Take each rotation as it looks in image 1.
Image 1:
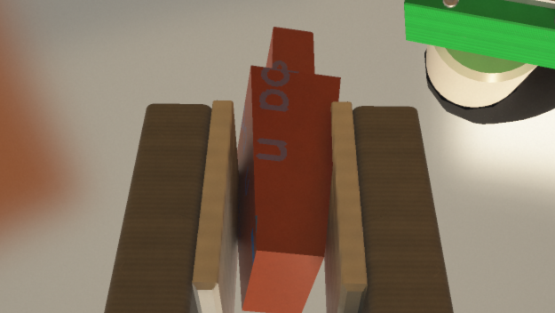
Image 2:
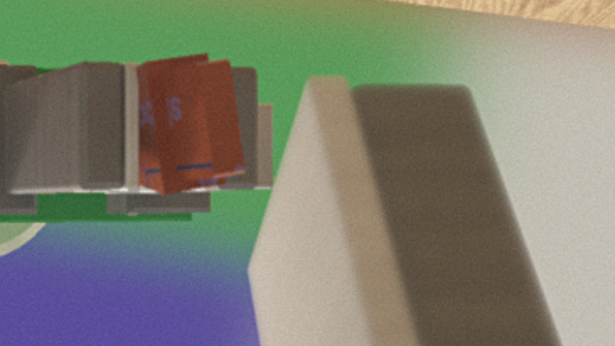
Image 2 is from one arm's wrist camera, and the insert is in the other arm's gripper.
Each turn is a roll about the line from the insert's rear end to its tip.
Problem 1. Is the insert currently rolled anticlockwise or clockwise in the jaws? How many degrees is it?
9 degrees clockwise
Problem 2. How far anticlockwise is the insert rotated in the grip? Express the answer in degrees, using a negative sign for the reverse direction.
-9
